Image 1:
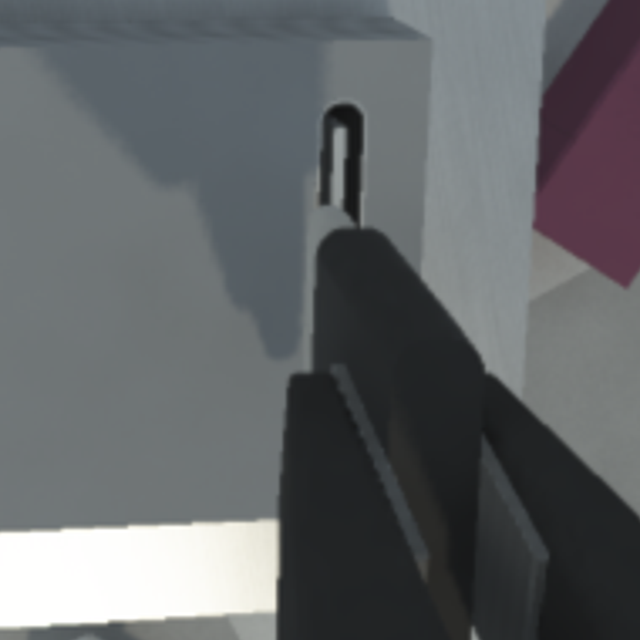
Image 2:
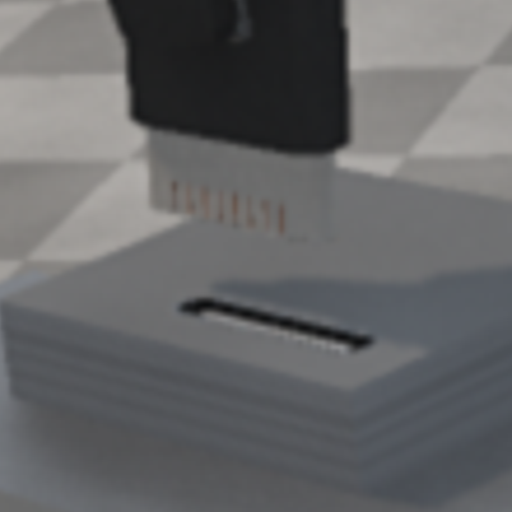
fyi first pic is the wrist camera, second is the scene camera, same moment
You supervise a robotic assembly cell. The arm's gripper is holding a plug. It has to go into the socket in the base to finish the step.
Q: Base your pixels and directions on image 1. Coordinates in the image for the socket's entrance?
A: (338, 226)

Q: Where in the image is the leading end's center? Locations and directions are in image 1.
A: (323, 330)

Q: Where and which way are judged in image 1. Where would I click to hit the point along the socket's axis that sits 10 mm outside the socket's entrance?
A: (372, 258)

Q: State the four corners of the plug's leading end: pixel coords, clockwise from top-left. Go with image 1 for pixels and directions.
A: (307, 206), (348, 206), (338, 450), (298, 450)

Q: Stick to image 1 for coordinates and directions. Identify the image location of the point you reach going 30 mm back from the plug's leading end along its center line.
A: (409, 473)

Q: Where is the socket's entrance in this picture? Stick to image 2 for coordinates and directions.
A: (273, 324)

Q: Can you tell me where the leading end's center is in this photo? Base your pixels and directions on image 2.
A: (242, 222)

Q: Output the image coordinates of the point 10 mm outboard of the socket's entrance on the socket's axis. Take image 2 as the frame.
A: (263, 238)

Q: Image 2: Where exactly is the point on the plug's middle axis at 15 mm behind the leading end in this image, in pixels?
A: (236, 90)

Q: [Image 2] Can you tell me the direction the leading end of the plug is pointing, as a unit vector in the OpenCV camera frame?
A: [0.05, 0.96, 0.26]

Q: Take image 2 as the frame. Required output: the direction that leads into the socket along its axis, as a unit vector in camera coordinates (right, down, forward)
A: [0.12, 0.94, 0.33]

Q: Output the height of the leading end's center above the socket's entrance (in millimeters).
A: 9.0 mm

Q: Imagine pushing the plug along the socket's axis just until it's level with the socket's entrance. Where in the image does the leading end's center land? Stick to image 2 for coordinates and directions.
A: (252, 298)

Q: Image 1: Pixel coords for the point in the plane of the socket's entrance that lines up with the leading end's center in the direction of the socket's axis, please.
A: (295, 297)

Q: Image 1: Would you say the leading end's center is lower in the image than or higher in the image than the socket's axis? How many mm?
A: Lower, 8.2 mm

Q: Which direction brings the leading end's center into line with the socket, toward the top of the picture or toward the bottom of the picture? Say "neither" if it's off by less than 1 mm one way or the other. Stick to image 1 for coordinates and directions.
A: Up

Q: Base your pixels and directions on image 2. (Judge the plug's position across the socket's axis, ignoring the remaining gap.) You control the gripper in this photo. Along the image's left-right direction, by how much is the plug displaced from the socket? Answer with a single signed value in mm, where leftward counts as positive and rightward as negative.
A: +2.0 mm

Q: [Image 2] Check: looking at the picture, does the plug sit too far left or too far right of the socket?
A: Too far left

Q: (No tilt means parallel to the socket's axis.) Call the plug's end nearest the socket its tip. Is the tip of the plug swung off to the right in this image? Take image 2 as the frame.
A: No.

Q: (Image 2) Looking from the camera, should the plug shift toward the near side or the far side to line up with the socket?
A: Near side

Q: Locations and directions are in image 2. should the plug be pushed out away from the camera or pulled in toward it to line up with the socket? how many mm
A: pulled in toward the camera, 9.3 mm

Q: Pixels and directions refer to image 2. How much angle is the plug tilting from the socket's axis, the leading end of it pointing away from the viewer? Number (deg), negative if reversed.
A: -4
